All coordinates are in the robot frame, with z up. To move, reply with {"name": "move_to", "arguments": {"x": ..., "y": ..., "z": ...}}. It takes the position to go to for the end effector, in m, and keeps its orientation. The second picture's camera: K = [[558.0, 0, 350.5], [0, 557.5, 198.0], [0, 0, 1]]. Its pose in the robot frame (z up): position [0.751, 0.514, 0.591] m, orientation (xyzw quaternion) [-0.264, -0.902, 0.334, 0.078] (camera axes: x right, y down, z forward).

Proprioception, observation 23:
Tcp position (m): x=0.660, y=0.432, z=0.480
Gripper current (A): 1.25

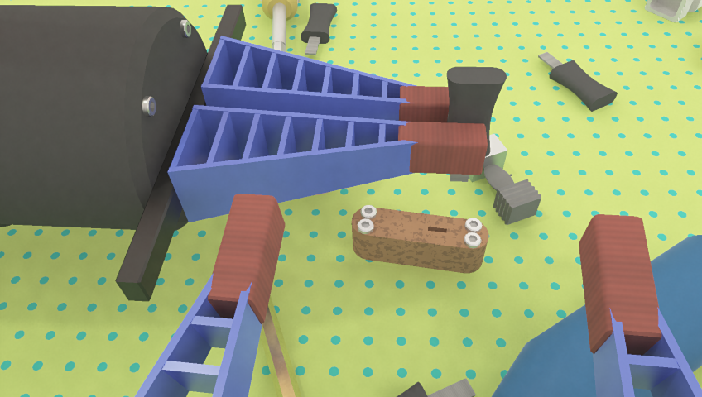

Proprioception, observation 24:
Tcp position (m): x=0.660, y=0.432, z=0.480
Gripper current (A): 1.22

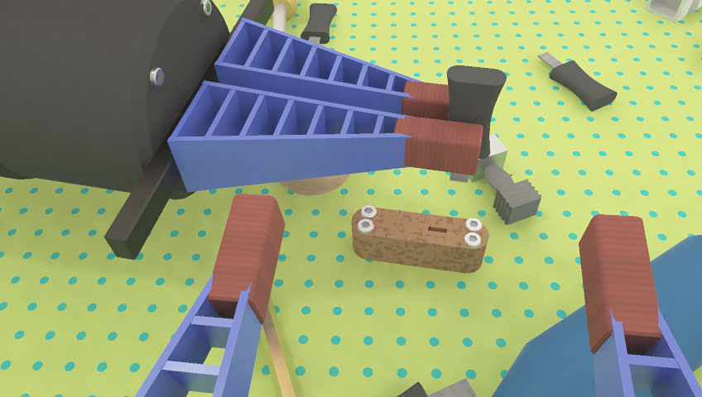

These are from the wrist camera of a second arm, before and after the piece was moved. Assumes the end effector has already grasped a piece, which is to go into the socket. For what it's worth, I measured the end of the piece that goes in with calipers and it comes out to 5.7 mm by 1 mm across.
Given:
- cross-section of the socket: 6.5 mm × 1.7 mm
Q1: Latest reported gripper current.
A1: 1.22 A
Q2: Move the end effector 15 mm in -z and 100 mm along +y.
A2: {"name": "move_to", "arguments": {"x": 0.660, "y": 0.532, "z": 0.465}}
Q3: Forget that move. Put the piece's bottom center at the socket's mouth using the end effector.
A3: {"name": "move_to", "arguments": {"x": 0.666, "y": 0.431, "z": 0.457}}
